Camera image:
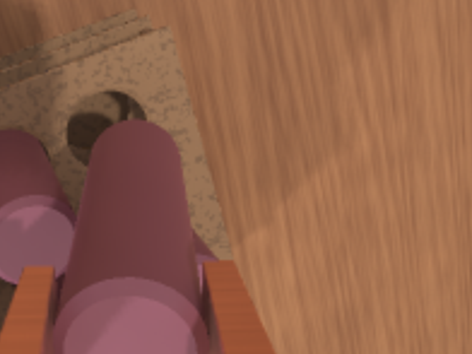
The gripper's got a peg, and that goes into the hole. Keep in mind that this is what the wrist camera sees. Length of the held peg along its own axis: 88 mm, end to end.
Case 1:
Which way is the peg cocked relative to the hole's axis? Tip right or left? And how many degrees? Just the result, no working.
right, 17°
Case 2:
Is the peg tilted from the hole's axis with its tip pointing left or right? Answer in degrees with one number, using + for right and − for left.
17
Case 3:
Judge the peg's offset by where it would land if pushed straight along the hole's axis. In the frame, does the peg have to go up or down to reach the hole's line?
It has to go down in the frame.
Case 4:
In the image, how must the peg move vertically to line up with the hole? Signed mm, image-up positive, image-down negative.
-1 mm
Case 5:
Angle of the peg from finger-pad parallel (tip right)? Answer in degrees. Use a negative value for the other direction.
2
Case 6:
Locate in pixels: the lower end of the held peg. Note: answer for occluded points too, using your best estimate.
(135, 160)
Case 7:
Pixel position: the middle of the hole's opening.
(108, 132)
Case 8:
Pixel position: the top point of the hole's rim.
(108, 91)
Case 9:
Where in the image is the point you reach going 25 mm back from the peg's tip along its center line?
(134, 195)
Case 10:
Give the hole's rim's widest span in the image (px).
84 px
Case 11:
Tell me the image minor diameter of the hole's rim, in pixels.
77 px
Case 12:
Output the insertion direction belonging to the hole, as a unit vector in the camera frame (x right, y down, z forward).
[-0.23, -0.33, 0.92]
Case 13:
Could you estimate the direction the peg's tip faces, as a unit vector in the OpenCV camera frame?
[0.07, -0.33, 0.94]
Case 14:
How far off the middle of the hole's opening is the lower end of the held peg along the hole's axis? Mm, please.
30 mm
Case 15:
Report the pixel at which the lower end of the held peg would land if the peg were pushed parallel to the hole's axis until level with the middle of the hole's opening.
(108, 127)
